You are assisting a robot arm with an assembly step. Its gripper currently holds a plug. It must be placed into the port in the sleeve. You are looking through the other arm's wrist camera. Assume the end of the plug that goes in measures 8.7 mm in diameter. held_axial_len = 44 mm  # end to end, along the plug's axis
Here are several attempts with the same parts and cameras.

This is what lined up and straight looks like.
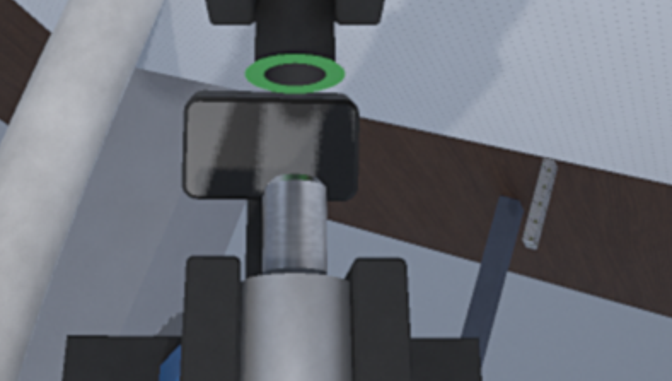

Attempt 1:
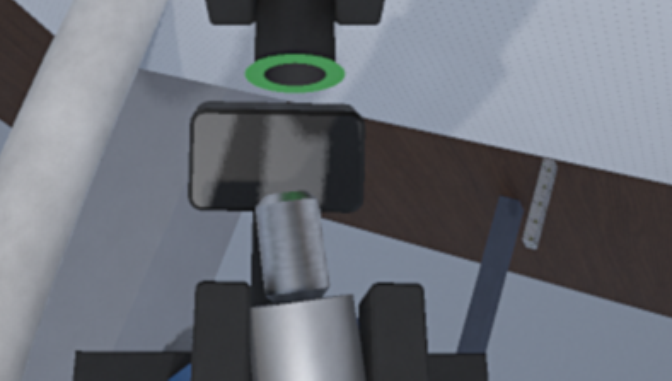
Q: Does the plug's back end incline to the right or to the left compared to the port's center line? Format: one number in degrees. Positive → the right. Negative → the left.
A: 7.7
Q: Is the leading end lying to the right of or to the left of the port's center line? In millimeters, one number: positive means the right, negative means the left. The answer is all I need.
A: -1.3
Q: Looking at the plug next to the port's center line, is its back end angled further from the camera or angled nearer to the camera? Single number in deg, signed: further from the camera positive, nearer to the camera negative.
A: 9.6
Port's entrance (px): (295, 74)
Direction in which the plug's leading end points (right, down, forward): [-0.13, -0.94, 0.32]

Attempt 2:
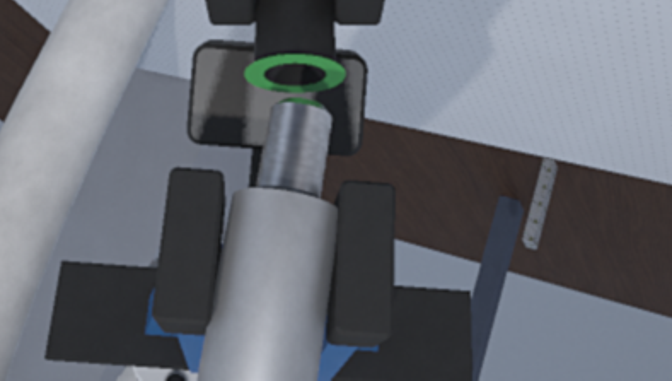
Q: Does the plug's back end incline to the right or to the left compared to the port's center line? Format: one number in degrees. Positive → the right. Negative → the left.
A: -9.2
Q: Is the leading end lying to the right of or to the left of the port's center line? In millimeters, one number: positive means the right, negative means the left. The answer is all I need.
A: 1.1
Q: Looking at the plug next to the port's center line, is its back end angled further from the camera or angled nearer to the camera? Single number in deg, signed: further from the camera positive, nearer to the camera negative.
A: 0.6
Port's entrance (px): (295, 74)
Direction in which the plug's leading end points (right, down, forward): [0.16, -0.87, 0.46]

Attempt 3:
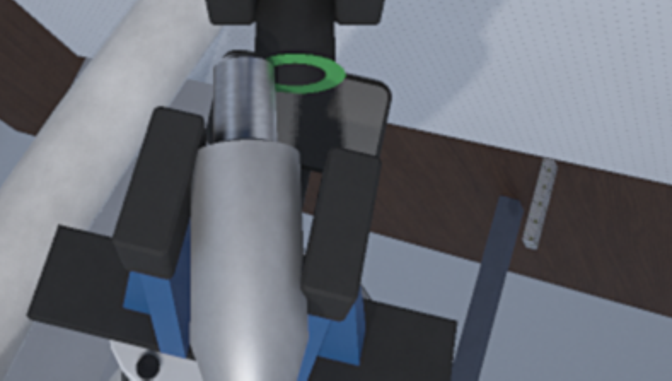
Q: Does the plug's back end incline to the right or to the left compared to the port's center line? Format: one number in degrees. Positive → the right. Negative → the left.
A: 2.7
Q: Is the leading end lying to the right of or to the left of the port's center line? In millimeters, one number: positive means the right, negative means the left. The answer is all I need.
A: -7.5
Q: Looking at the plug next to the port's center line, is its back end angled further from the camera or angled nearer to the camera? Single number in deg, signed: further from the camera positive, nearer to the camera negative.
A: 0.1
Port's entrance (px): (295, 74)
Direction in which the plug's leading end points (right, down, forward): [-0.05, -0.88, 0.47]

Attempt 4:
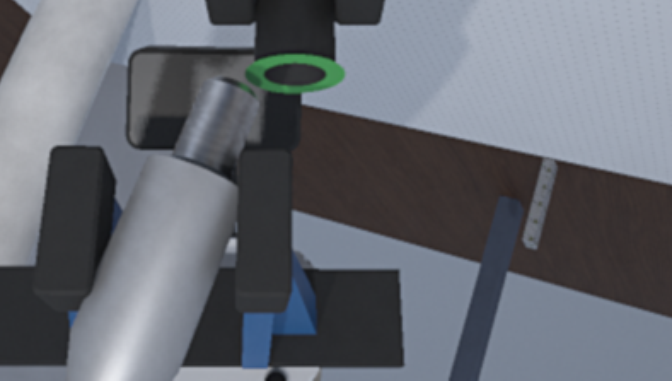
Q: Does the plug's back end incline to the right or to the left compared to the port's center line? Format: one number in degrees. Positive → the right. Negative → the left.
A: -19.9
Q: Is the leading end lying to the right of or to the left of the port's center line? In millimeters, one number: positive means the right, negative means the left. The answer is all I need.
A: -8.8
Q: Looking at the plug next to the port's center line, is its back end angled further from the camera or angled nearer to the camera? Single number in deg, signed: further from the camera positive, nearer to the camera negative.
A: 1.6
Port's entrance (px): (295, 74)
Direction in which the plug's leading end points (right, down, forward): [0.34, -0.83, 0.43]

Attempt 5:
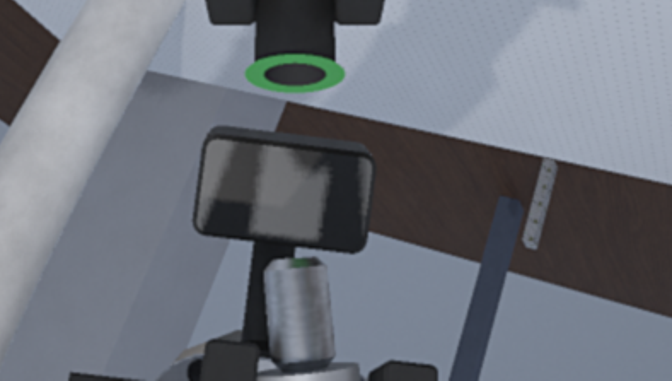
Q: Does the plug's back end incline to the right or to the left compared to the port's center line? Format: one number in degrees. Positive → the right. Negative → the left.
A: 5.4
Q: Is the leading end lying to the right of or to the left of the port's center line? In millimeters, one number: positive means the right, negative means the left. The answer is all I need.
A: -0.1
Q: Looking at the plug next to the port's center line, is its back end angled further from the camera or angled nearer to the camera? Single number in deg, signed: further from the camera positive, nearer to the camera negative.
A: 9.7
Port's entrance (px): (295, 74)
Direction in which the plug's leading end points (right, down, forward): [-0.09, -0.94, 0.32]

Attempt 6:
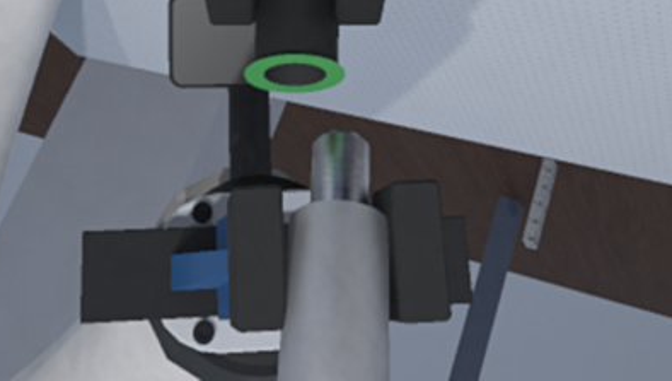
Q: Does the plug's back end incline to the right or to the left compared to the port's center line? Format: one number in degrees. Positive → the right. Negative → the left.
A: -3.2
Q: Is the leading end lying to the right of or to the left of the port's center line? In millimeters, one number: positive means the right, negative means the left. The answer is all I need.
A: 6.9
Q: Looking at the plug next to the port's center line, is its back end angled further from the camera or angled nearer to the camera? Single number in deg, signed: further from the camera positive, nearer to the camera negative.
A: -13.1
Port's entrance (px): (295, 74)
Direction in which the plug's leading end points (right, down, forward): [0.06, -0.75, 0.66]
